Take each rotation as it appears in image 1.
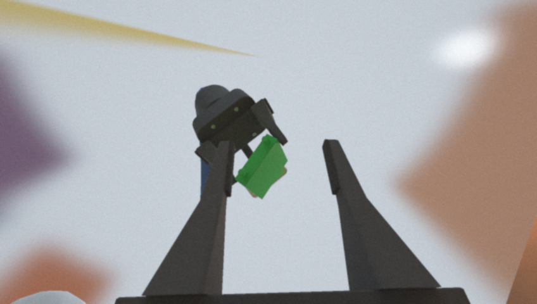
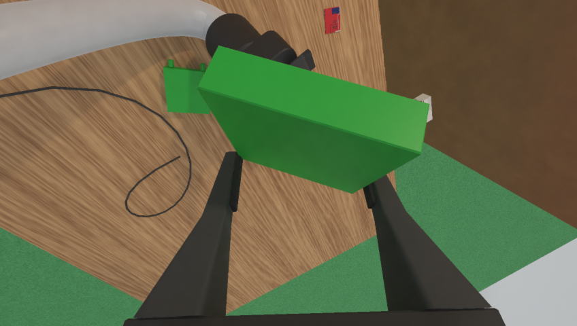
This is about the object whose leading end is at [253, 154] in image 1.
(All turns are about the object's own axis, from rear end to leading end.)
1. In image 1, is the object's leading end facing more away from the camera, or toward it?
Toward
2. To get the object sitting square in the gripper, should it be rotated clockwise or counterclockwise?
Clockwise
